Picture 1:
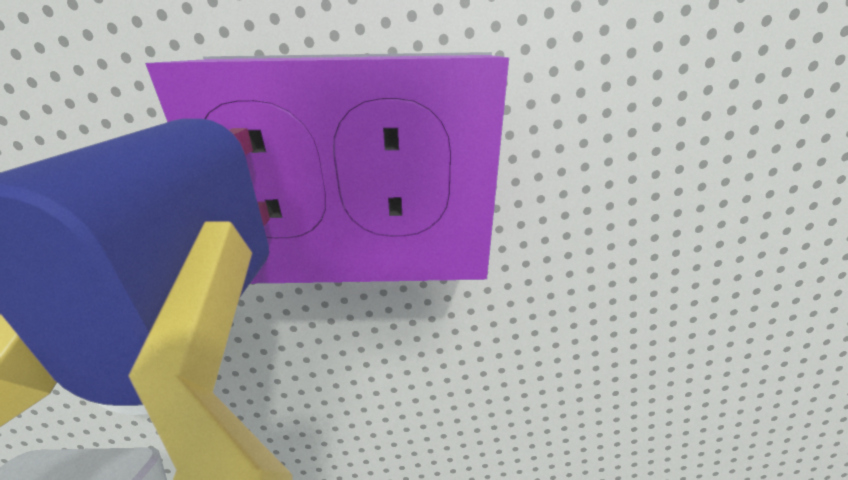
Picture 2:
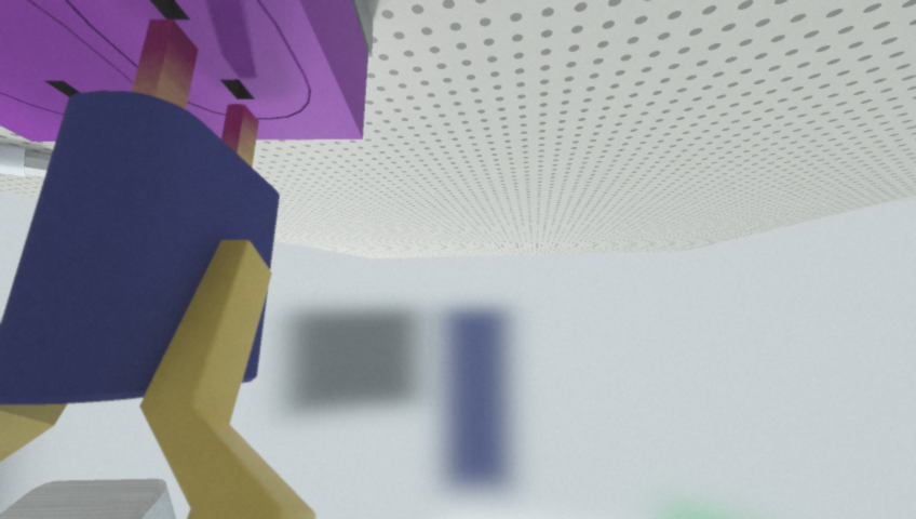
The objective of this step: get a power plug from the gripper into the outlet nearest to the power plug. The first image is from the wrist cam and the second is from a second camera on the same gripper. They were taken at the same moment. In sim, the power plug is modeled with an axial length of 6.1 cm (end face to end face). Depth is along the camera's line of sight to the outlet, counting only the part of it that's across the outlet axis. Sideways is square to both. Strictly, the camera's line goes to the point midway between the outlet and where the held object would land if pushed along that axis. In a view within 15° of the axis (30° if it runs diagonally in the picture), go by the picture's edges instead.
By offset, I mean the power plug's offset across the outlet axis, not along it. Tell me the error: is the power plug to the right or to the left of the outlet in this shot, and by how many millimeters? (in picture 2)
To the right, 2.1 millimeters
